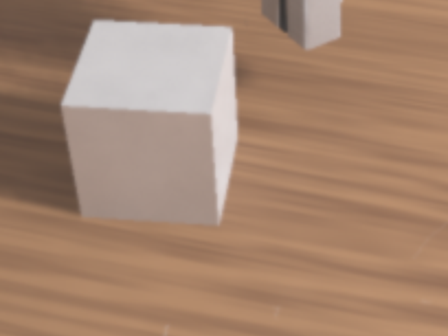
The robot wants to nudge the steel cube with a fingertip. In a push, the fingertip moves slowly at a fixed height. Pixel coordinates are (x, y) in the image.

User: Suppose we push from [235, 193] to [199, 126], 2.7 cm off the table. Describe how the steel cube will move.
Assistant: It slides, and turns counterclockwise by about 25° (seen from above).
